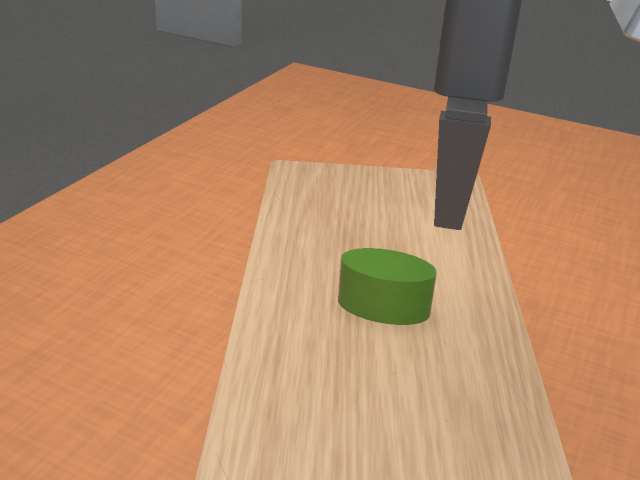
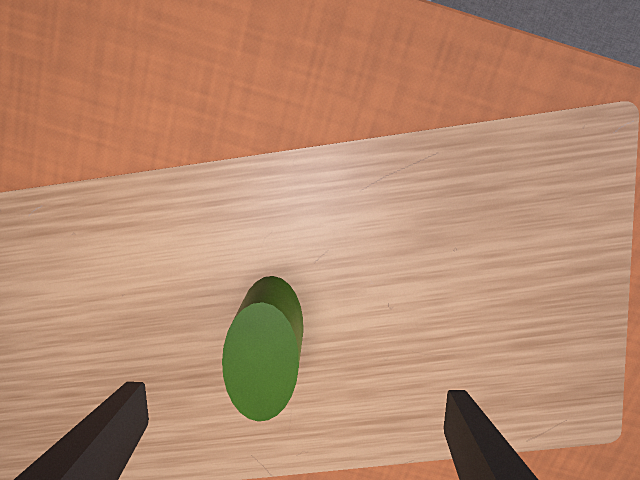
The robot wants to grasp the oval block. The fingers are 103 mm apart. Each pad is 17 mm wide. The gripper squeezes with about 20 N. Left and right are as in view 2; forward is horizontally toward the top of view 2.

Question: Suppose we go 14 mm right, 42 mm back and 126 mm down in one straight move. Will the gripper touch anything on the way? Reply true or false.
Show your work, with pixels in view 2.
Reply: Path of the gripper's tip: (295, 405) to (332, 337)
Height above the table: 130 mm to 4 mm
After 93 mm, a finger hits the oval block at (235, 358).
Answer: true
